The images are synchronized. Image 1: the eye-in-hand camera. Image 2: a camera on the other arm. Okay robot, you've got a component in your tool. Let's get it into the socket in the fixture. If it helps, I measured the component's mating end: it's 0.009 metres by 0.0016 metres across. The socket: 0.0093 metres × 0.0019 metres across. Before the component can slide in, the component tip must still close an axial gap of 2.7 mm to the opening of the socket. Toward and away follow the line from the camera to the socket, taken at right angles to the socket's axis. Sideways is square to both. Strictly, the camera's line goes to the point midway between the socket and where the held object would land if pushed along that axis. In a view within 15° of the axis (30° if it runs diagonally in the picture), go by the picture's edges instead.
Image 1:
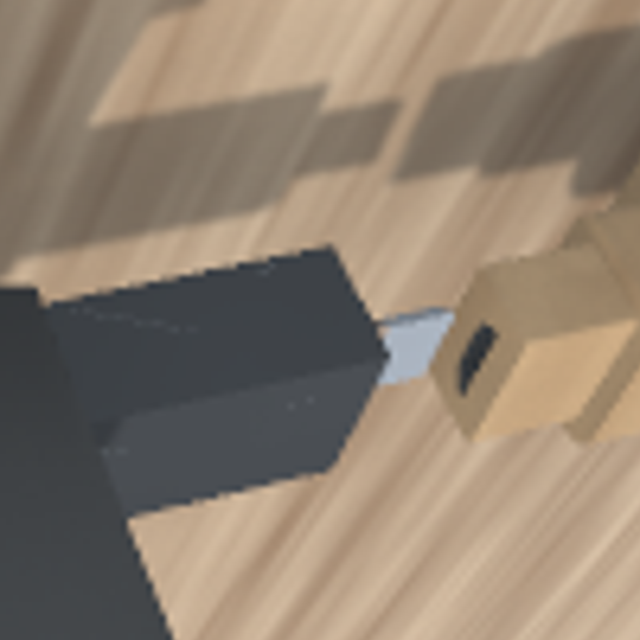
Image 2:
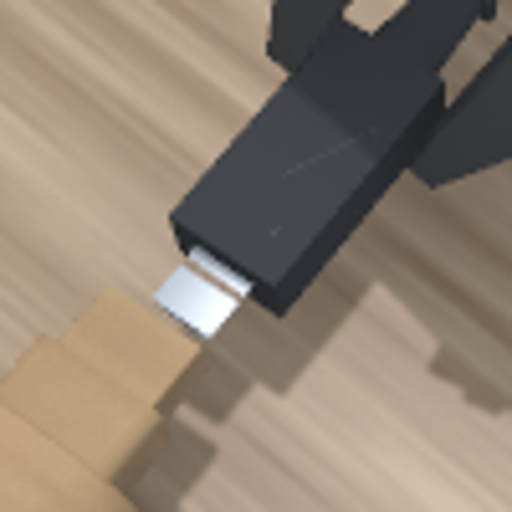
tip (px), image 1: (434, 336)
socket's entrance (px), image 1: (473, 355)
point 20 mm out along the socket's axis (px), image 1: (235, 409)
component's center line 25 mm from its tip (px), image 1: (131, 403)
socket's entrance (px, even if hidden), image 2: (158, 327)
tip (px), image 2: (181, 320)
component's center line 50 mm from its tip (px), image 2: (426, 30)
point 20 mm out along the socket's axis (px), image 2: (262, 205)
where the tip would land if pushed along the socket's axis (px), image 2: (166, 337)
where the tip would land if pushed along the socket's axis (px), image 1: (466, 329)
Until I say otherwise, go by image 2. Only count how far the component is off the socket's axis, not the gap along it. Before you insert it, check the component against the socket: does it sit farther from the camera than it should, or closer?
Farther
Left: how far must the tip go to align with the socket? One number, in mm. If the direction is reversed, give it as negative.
1.5
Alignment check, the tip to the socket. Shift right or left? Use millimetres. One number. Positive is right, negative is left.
-1.5
